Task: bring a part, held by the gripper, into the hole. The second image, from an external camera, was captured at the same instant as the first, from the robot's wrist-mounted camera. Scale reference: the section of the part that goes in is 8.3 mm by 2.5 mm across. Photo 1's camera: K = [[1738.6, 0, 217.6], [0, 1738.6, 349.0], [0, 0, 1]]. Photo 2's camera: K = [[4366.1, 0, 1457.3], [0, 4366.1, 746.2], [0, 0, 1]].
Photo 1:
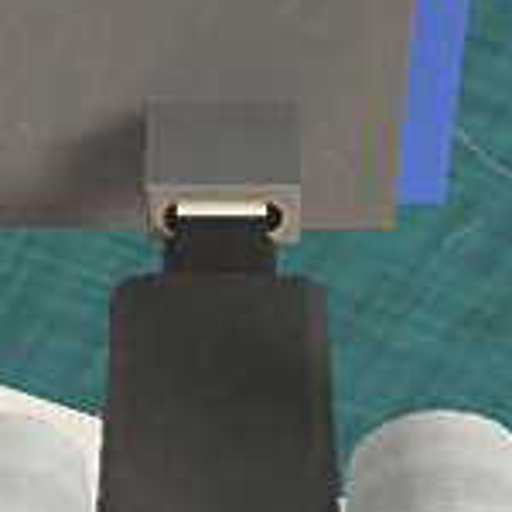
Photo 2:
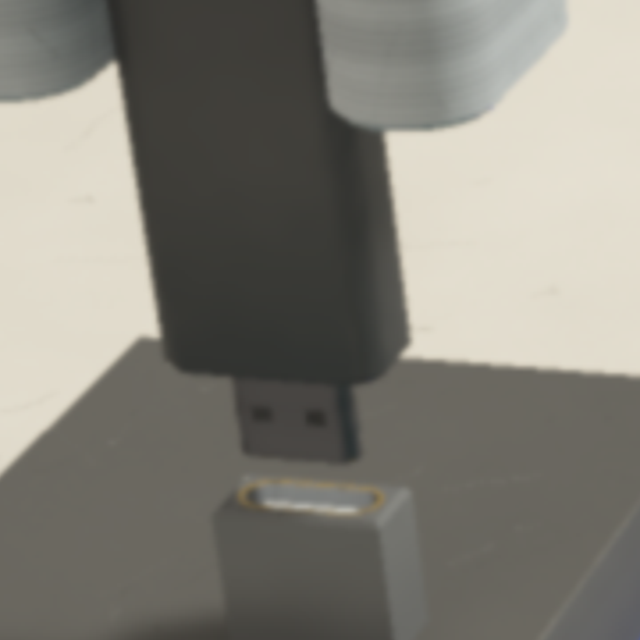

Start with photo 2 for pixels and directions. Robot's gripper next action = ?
It's lined up and straight, so guide it straight in.
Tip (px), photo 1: (219, 243)
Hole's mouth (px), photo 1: (222, 217)
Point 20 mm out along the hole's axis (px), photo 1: (222, 417)
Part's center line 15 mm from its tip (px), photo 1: (218, 394)
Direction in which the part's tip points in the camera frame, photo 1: [0.00, -0.72, 0.70]
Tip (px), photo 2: (302, 453)
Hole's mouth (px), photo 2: (311, 497)
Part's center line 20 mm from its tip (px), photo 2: (261, 168)
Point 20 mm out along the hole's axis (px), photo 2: (271, 215)
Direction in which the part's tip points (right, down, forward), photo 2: [0.00, 0.86, 0.50]
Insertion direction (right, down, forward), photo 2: [-0.01, 0.87, 0.50]
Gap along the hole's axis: 3 mm
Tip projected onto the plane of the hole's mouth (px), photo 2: (308, 496)
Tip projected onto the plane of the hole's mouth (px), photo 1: (219, 215)
